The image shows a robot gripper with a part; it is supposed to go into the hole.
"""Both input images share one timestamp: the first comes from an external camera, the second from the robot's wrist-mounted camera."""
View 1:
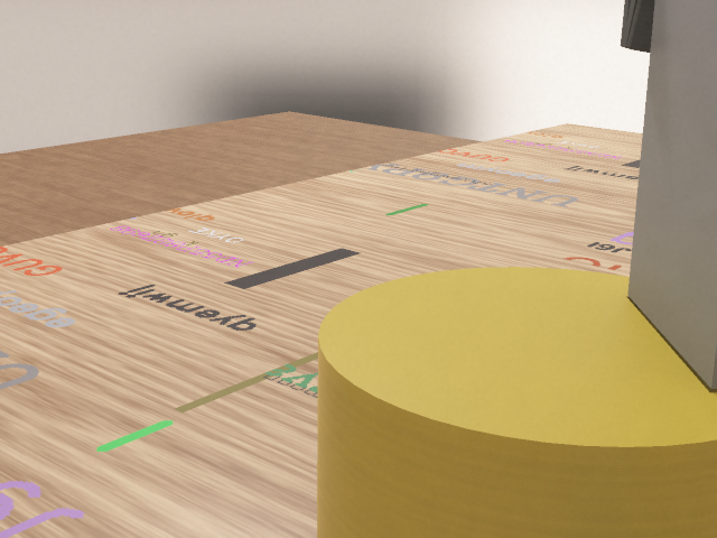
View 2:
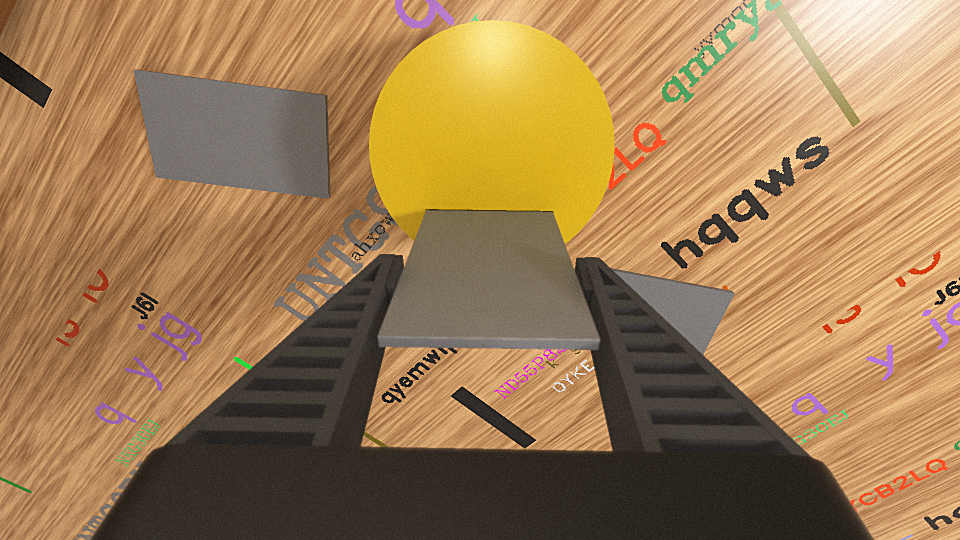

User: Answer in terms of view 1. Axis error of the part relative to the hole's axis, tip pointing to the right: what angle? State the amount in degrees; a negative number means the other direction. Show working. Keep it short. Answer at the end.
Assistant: Tip at [672, 337]
50 mm back along its center line: [700, 74]
If it were straight, that would be at [701, 74]
The difference has a component of 1.5 px to the left
At about 5.87 px/mm, that's 1.5 / 5.87 = 0.3 mm
Its back end leans asin(0.3 / 50) = 0° that way
=> 0
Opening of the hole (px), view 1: [671, 338]
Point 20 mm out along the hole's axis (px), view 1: [682, 238]
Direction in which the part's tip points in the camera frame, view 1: [-0.01, 0.96, 0.29]
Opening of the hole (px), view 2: [489, 214]
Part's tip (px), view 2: [489, 214]
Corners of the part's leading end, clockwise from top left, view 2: [426, 210], [552, 211], [552, 218], [426, 217]
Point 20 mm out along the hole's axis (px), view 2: [488, 232]
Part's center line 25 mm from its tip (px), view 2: [489, 238]
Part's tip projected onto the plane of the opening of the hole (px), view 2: [489, 214]
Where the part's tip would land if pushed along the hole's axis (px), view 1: [671, 338]
